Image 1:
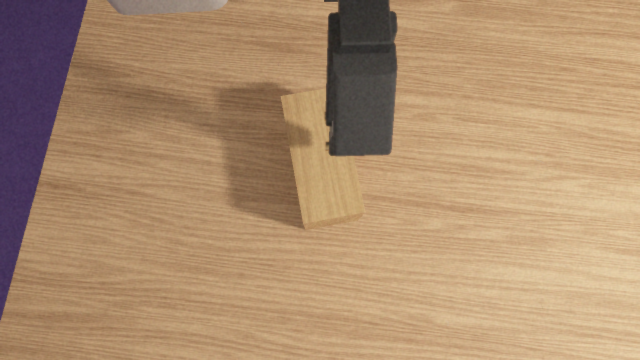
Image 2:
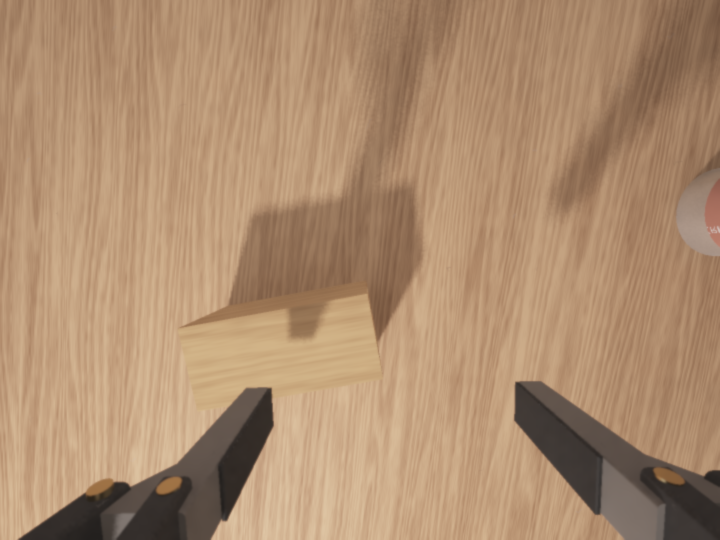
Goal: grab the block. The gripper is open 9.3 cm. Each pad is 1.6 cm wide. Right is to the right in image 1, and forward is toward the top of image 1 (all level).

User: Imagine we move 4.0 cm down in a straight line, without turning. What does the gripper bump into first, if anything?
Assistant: The block
